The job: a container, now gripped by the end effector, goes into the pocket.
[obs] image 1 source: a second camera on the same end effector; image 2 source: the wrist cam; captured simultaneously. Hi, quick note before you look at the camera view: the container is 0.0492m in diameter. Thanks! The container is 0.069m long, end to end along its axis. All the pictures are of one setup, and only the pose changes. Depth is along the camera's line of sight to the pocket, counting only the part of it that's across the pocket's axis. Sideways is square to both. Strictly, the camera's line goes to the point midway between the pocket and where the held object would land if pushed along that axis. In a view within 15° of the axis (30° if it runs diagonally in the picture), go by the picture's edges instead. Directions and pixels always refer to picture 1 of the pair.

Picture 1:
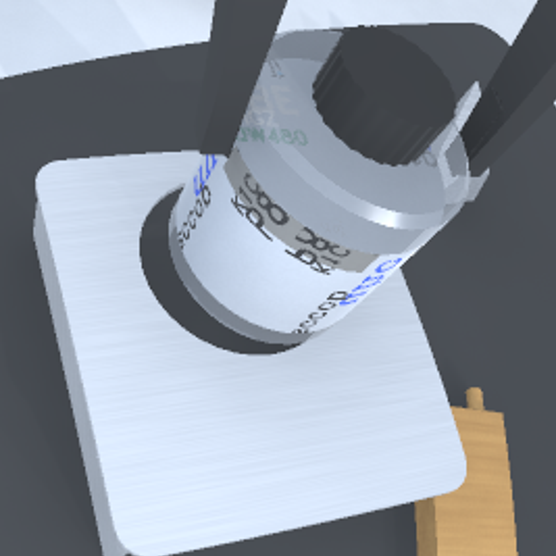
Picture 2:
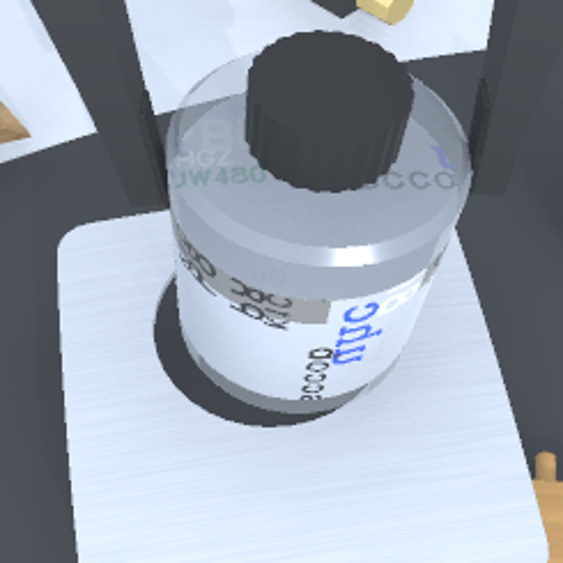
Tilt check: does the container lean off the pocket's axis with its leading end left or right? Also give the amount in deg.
3 deg left

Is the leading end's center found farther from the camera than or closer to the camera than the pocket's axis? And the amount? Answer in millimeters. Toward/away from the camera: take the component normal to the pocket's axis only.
3.5 mm farther

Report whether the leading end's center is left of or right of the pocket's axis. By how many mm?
3.7 mm right

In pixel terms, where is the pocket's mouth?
[240, 260]

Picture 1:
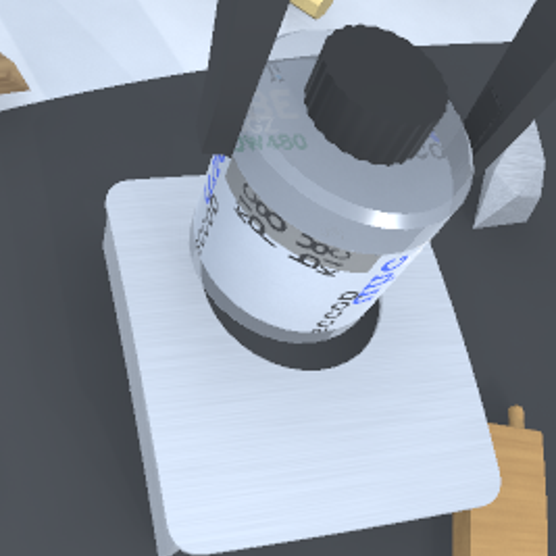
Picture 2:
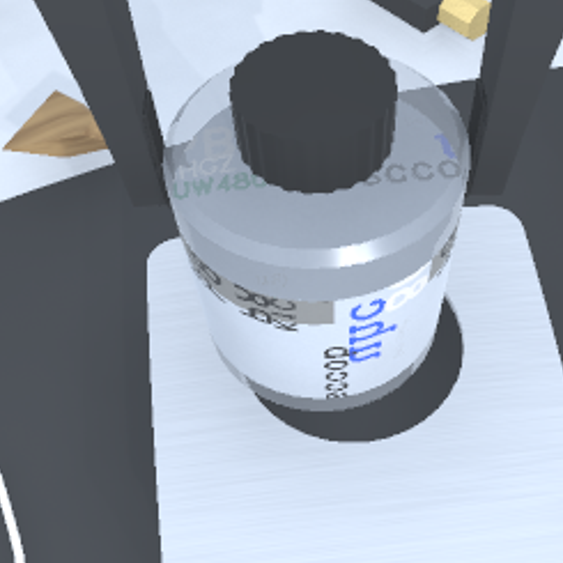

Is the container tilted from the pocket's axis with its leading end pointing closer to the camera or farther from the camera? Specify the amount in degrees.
1 deg farther

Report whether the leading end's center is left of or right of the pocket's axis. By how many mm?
5.8 mm left

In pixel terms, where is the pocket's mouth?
[294, 279]

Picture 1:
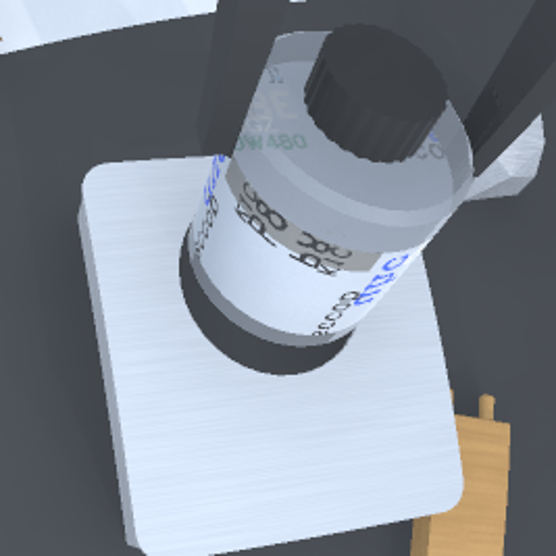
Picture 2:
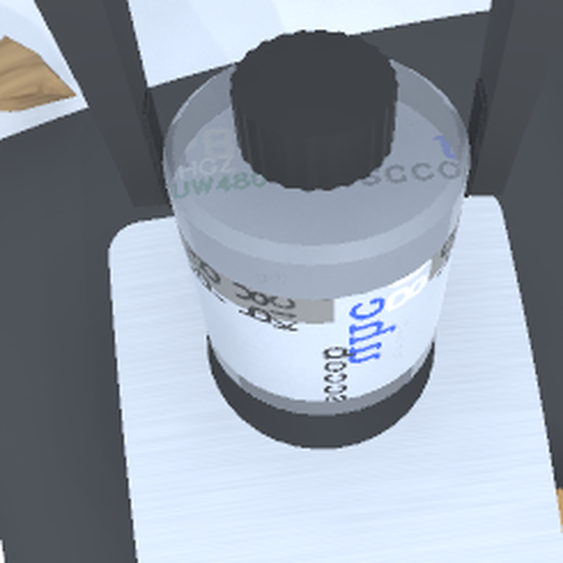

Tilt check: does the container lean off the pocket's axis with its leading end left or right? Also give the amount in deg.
2 deg right

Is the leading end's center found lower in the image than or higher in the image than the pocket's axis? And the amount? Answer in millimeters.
2.7 mm higher

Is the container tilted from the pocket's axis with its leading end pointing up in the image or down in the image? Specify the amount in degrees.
12 deg down

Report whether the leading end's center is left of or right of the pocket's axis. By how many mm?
0.0 mm

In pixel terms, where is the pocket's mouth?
[275, 277]
